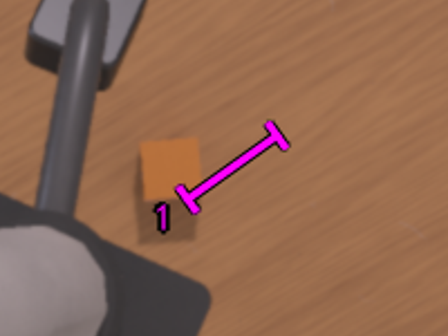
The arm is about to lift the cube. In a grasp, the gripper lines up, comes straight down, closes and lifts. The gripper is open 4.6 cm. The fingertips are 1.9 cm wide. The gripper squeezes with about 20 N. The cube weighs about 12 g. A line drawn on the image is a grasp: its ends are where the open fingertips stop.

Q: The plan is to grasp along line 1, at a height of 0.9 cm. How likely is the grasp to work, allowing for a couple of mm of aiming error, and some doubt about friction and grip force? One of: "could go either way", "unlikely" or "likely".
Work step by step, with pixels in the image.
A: Open fingertips: [187, 199] and [277, 135]
Way in: a finger hits the cube at [159, 192].
Answer: unlikely
